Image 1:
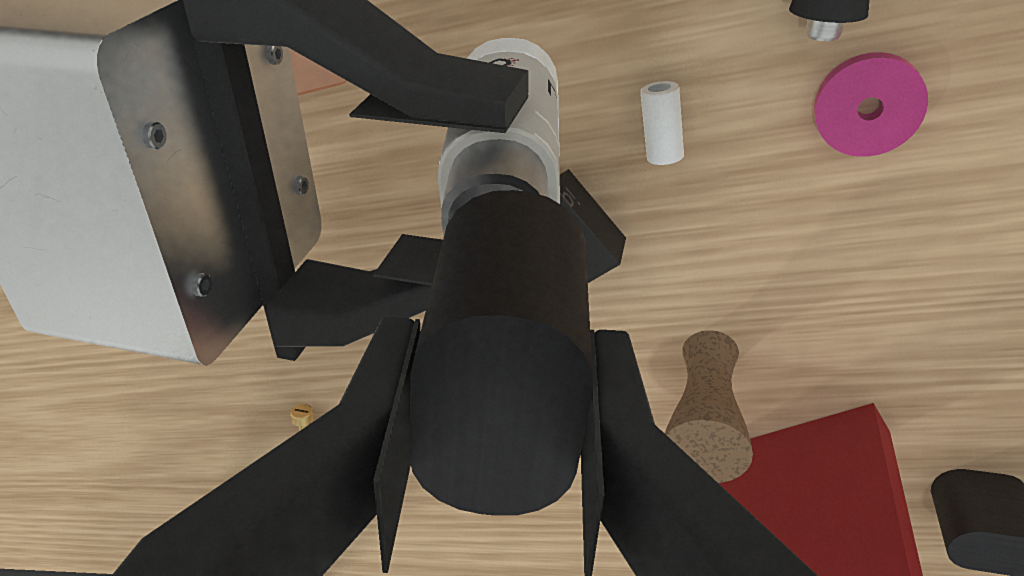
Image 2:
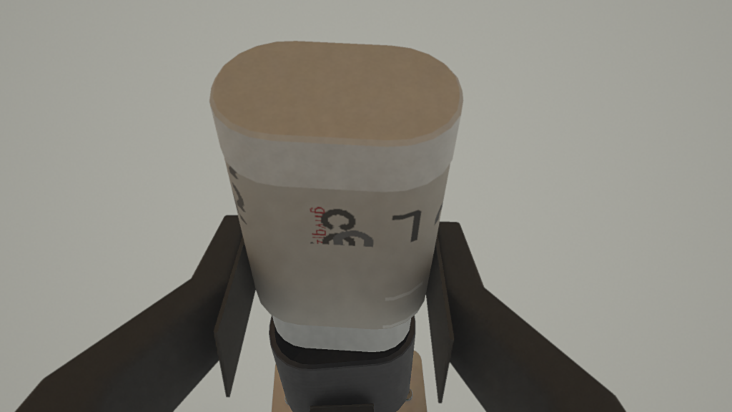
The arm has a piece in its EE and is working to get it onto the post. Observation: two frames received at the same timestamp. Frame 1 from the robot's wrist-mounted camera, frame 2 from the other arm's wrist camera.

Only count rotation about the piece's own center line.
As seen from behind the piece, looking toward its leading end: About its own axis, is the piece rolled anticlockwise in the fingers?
no
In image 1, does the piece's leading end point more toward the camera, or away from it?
away
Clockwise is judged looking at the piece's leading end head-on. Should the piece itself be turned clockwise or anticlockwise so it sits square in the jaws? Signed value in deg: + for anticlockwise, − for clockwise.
-3
